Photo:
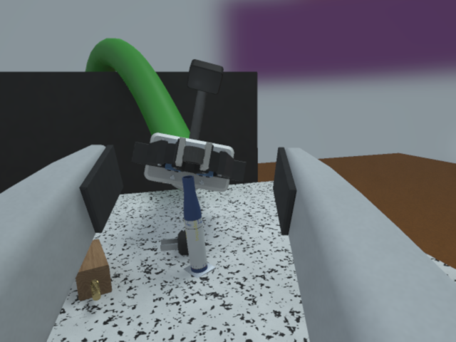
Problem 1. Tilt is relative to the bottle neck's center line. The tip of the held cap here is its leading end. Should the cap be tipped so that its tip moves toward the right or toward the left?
Its tip should move toward the right.

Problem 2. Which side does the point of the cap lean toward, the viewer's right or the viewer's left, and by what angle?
The viewer's left, 17°

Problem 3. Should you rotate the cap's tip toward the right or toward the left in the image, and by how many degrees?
Toward the right, 17°

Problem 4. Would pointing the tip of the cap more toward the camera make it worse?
Yes

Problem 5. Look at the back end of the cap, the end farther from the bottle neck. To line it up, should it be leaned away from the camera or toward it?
Toward it

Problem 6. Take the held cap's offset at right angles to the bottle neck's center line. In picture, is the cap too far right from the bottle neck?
Yes

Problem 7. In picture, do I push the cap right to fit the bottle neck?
No
